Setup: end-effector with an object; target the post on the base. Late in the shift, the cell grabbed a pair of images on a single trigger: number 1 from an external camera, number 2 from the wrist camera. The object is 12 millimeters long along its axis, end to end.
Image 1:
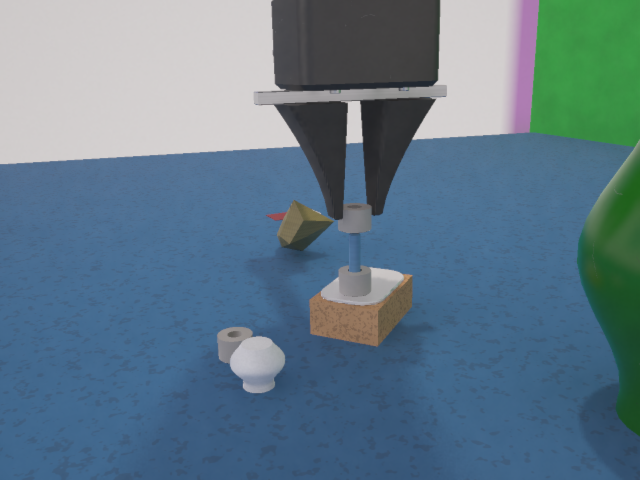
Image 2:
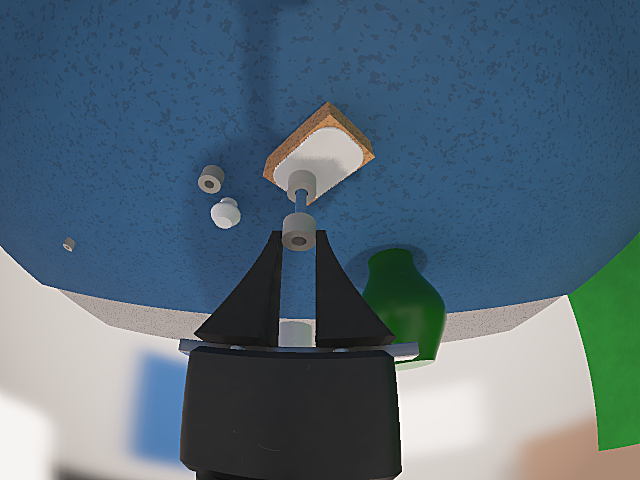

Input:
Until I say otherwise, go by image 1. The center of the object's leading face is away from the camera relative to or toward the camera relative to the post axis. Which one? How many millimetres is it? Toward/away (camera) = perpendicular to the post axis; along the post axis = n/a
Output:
Toward, 0.5 mm
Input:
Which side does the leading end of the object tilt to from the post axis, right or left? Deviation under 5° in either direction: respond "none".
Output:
none
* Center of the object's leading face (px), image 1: [354, 229]
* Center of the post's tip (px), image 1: [354, 233]
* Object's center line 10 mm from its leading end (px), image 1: [354, 210]
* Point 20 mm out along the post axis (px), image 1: [354, 195]
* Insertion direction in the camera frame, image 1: [0.02, 0.96, 0.27]
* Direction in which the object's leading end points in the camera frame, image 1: [0.02, 0.96, 0.27]
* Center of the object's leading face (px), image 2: [299, 223]
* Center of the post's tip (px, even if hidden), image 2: [300, 219]
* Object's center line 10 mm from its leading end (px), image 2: [298, 238]
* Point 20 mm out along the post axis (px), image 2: [298, 250]
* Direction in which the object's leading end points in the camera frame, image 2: [-0.01, -0.80, 0.60]
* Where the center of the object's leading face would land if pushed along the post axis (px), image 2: [299, 219]
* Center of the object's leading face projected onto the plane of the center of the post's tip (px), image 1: [354, 233]
